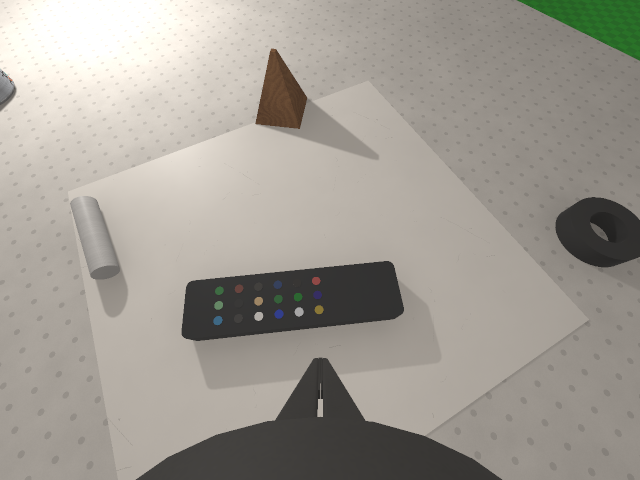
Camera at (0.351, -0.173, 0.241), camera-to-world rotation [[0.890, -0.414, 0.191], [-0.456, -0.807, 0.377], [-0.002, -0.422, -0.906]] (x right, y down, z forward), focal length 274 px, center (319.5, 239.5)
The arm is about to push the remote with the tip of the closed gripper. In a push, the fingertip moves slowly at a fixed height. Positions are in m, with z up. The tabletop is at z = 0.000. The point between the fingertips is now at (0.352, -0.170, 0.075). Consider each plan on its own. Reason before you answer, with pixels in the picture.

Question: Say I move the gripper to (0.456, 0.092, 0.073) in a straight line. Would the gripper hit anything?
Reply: Path of the gripper's tip: (320, 361) to (293, 52)
Height above the table: 0.075 m to 0.073 m
Nothing is in the way.
Answer: No.

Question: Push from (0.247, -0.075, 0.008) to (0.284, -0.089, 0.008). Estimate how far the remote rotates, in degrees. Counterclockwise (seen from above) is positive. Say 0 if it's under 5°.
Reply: Center of mass: (294, 300)
Path: (155, 314) to (204, 309)
The line of the push goes through the center of mass.
That leaves almost no lever to turn it.
Answer: 0

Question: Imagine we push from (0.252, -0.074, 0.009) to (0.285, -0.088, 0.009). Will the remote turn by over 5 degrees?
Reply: Center of mass: (294, 300)
Path: (161, 310) to (204, 307)
The line of the push goes through the center of mass.
That leaves almost no lever to turn it.
Answer: No.

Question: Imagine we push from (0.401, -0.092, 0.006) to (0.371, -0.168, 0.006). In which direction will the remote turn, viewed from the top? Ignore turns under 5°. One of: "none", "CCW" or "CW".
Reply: Center of mass: (294, 300)
Path: (328, 254) to (340, 348)
Looking along the push, its line passes 0.034 m left of the center of mass.
Pushing on the left turns it clockwise.
Answer: CW
